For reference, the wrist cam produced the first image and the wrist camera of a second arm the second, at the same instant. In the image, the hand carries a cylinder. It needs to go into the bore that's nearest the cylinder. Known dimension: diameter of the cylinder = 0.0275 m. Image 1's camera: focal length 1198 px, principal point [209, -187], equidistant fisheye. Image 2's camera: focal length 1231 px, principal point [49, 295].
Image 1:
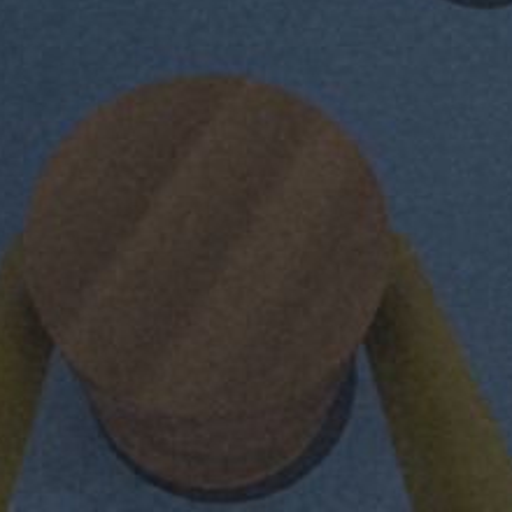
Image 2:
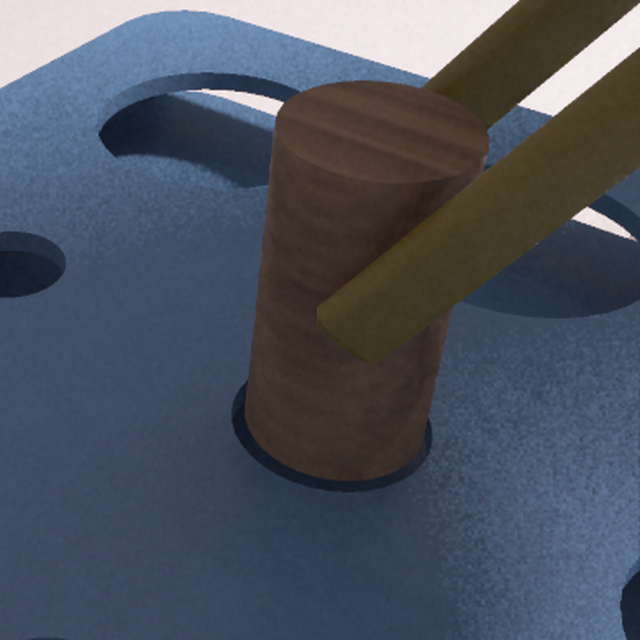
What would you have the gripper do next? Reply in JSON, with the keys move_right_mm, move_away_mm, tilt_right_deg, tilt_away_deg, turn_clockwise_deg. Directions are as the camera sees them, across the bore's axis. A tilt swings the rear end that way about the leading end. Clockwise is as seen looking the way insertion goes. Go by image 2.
{"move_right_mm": -0.3, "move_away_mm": 1.0, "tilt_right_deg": 0, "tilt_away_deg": 0, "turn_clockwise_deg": 0}
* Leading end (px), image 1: [212, 372]
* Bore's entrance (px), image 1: [221, 372]
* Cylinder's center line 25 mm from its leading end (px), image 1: [210, 321]
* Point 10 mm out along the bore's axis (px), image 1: [222, 355]
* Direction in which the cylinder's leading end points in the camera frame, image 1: [0.01, 0.62, 0.79]
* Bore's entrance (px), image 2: [330, 421]
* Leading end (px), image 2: [333, 417]
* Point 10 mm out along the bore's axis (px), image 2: [338, 372]
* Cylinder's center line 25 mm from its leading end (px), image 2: [354, 289]
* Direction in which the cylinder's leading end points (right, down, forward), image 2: [0.02, 0.80, 0.60]
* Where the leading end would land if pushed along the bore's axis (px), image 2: [332, 425]
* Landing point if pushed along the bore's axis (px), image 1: [212, 374]

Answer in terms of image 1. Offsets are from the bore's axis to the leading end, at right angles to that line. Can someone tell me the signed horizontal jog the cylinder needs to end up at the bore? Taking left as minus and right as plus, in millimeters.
+1 mm

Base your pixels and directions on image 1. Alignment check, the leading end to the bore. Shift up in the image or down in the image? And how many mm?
0 mm
